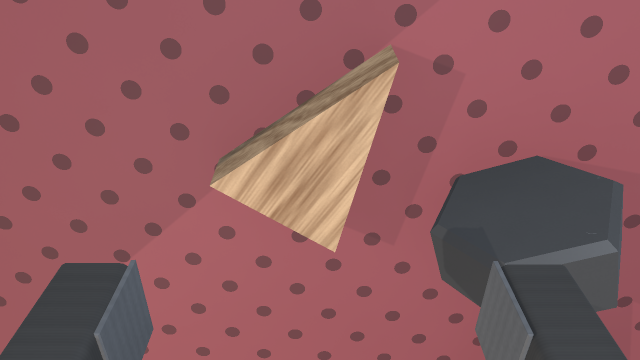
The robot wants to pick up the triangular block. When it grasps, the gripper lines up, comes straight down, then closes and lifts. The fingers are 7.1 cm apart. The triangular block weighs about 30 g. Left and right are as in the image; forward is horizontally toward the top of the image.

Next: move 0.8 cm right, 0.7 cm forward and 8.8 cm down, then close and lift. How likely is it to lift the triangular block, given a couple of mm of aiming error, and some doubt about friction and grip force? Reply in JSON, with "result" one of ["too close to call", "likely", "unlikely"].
{"result": "likely"}

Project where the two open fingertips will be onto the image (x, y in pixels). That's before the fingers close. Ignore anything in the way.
[241, 102] and [436, 103]
